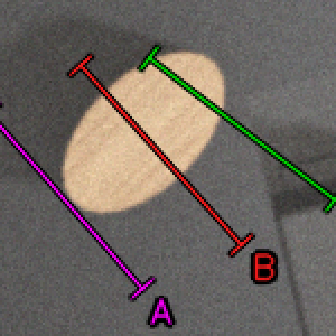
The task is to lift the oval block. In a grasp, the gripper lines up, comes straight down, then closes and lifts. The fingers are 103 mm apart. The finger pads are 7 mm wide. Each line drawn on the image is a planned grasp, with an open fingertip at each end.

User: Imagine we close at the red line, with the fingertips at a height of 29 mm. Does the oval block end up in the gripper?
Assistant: Yes.
